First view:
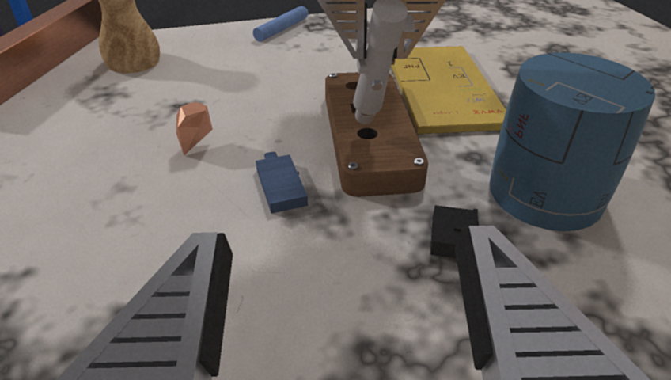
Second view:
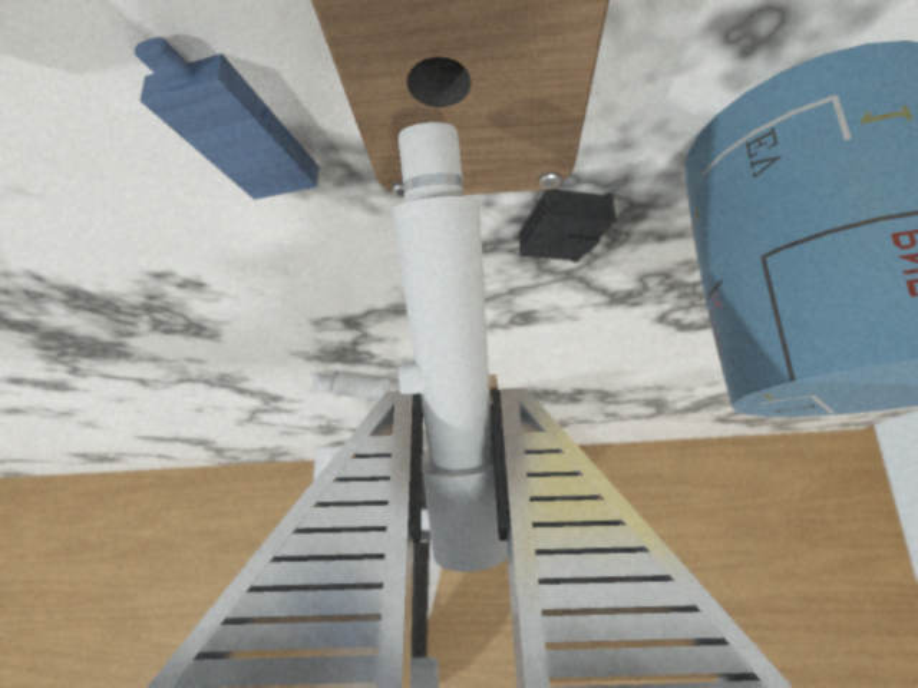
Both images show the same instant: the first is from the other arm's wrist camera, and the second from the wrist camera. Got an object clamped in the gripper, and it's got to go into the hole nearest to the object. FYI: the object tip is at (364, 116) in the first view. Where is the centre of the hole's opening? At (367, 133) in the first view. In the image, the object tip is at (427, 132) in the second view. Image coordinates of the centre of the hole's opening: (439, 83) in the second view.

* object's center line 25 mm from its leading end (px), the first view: (371, 86)
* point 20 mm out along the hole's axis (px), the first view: (369, 100)
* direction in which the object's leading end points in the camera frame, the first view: [-0.11, 0.46, 0.88]
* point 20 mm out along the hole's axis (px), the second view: (440, 181)
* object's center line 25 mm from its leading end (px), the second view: (443, 282)
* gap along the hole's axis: 10 mm
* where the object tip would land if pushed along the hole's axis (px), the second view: (427, 83)
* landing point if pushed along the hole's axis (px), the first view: (363, 133)
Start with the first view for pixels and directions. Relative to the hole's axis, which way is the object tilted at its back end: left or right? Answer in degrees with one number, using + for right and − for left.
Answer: +6.8
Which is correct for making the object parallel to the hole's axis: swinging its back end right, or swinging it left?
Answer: left
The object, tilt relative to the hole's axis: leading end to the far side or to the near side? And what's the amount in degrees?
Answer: 22.4° to the far side
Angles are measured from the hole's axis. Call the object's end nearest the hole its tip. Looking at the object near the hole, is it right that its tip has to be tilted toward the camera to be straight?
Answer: Yes
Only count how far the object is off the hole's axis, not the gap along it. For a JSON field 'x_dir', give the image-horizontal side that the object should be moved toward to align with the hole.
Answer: right
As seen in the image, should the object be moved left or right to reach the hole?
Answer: Right
